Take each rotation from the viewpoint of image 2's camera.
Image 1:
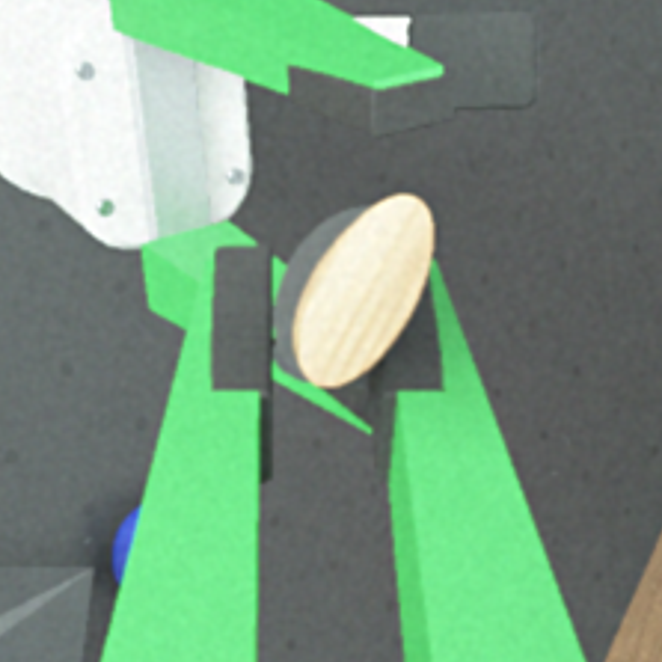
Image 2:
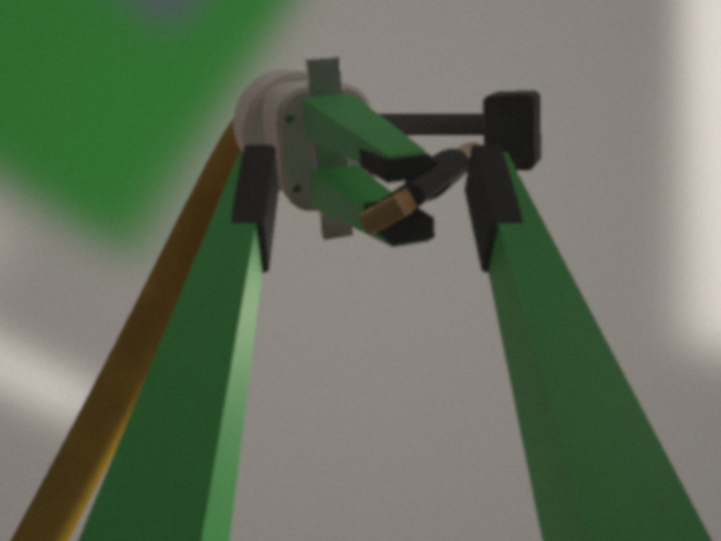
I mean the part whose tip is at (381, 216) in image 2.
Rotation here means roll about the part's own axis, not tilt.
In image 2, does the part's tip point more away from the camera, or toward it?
toward

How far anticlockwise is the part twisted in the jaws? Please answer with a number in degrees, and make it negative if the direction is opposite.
28.7
